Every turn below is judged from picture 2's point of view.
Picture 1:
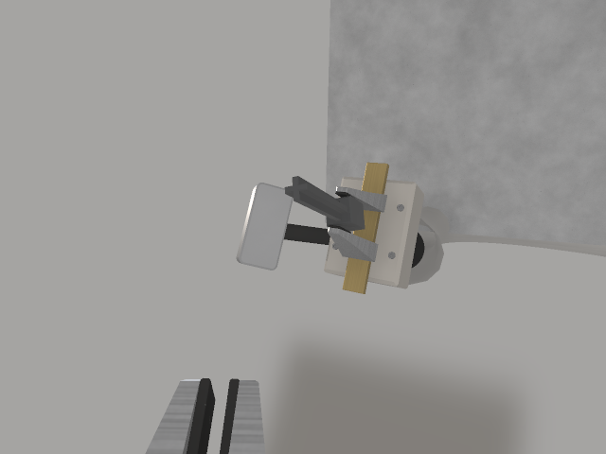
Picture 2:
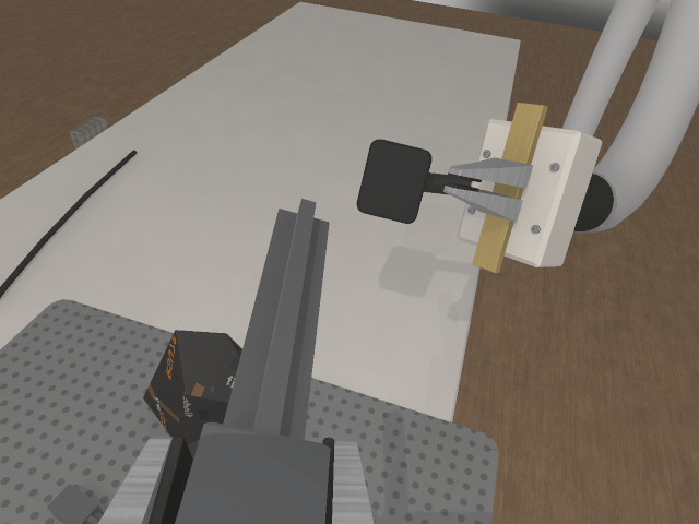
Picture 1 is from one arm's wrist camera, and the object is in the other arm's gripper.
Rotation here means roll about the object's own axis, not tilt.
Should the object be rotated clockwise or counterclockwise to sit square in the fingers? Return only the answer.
Counterclockwise

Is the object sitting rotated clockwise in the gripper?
Yes

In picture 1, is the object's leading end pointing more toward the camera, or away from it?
Toward
